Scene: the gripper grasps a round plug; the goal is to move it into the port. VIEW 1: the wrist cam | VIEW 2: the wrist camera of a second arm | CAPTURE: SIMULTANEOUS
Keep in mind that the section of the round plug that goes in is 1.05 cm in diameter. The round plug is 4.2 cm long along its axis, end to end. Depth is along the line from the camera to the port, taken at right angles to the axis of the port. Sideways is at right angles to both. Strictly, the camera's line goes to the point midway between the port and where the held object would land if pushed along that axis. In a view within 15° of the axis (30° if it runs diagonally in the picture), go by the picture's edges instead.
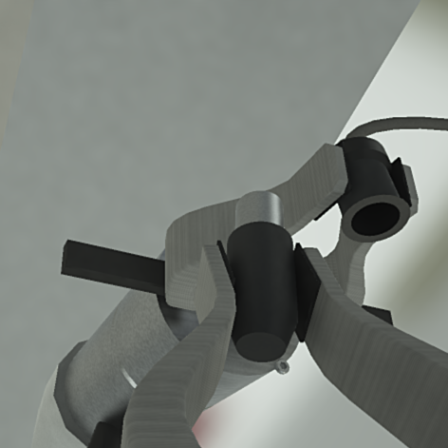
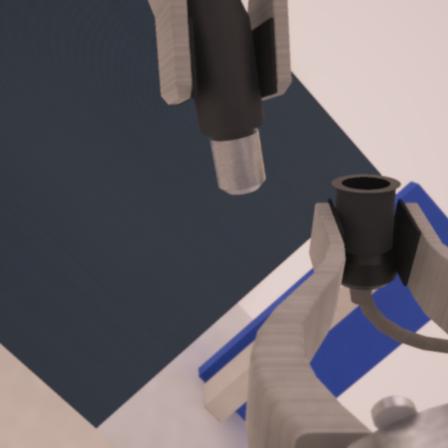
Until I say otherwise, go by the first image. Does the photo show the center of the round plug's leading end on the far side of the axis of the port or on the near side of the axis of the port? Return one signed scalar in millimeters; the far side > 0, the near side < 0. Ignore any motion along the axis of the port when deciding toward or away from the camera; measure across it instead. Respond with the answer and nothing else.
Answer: -16.7
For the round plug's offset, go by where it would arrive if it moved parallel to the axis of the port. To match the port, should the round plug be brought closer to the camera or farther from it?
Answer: Farther
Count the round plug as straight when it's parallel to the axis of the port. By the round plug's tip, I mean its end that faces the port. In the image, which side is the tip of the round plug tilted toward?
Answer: Right
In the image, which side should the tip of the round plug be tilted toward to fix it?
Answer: Left
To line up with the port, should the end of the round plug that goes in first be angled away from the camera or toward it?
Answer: toward
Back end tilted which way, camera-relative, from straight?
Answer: Toward the camera.
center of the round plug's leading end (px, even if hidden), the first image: [259, 204]
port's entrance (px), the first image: [375, 219]
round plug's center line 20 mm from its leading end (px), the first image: [259, 264]
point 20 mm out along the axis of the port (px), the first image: [400, 282]
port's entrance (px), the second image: [365, 183]
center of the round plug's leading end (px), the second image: [242, 188]
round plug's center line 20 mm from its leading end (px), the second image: [227, 98]
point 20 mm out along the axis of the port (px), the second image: [369, 93]
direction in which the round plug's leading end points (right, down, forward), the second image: [0.19, 0.91, 0.36]
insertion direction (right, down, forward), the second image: [0.06, 0.94, 0.34]
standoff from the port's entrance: 1.5 mm
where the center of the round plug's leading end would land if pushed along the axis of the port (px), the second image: [243, 195]
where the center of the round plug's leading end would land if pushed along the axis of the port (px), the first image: [258, 200]
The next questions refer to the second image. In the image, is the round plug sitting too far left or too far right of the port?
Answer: Left
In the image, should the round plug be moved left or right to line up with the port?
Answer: Right
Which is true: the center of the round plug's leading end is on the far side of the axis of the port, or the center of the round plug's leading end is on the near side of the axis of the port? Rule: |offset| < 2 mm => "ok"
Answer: near side
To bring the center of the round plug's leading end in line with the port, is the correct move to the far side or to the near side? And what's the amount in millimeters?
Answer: 8.9 mm to the far side
